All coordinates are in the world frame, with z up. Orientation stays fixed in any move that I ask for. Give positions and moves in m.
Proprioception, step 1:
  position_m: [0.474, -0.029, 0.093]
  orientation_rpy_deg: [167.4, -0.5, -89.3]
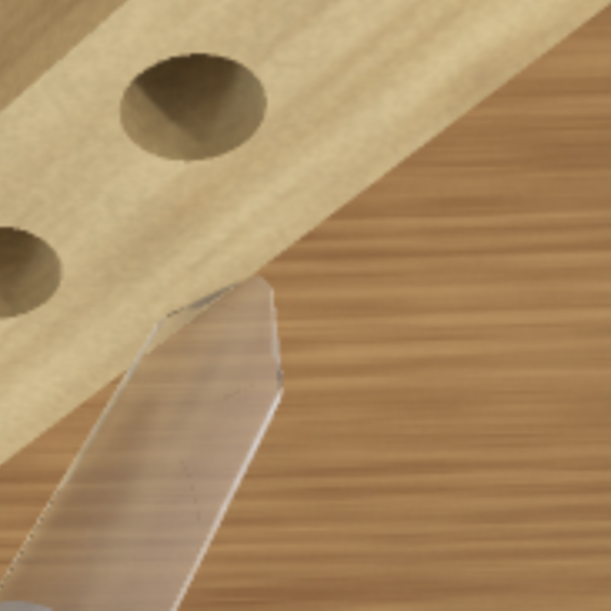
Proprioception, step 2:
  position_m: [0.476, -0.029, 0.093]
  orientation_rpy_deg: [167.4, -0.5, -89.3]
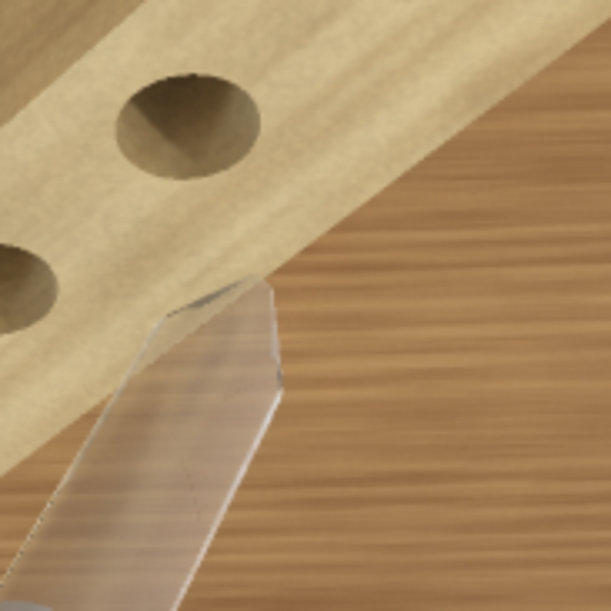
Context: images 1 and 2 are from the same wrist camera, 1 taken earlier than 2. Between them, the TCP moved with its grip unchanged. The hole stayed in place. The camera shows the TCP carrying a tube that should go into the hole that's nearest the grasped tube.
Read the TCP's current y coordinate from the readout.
-0.029
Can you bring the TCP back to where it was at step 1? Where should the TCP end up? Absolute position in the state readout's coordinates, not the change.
[0.474, -0.029, 0.093]
